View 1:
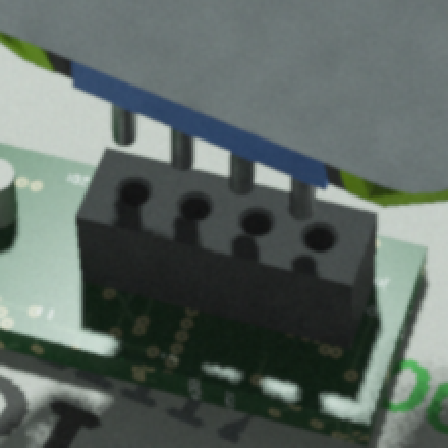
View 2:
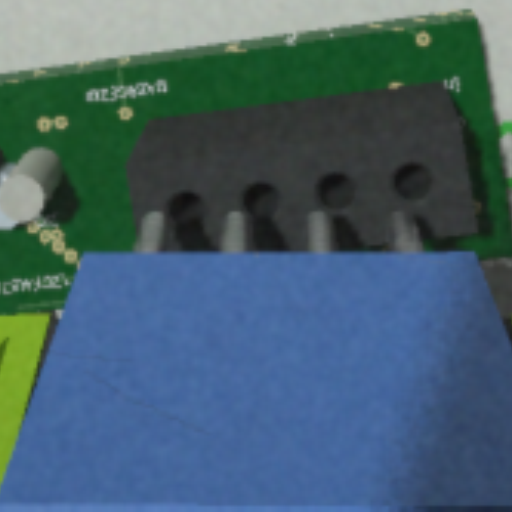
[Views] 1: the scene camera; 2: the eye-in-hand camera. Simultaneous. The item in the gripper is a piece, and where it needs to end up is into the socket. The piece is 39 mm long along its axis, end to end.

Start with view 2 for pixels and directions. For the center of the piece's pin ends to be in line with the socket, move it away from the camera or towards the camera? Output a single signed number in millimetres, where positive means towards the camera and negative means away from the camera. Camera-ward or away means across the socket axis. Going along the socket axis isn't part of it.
-0.1
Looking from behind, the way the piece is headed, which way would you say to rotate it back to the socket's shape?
Counterclockwise.
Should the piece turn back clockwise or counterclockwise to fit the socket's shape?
counterclockwise
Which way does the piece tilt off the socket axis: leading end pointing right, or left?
Left
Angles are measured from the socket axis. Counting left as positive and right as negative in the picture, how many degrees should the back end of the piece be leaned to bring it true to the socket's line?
4°
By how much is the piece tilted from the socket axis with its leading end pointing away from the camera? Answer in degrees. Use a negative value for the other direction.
-2
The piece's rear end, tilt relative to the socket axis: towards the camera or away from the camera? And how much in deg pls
2° away
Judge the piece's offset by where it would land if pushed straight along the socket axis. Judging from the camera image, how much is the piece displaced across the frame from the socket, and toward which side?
1.9 mm toward the left
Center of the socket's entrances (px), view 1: x=225, y=214
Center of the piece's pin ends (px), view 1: x=212, y=172
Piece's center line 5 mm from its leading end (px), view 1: x=212, y=148
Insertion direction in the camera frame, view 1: [0.06, 0.68, 0.73]
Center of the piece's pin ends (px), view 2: x=277, y=226
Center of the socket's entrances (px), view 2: x=298, y=198
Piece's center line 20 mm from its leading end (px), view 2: x=279, y=360
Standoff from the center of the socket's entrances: 6.9 mm
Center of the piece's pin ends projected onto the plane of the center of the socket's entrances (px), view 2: x=280, y=195
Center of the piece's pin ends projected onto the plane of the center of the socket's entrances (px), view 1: x=213, y=207
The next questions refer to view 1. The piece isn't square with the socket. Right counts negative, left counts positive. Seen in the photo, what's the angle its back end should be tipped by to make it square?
2°
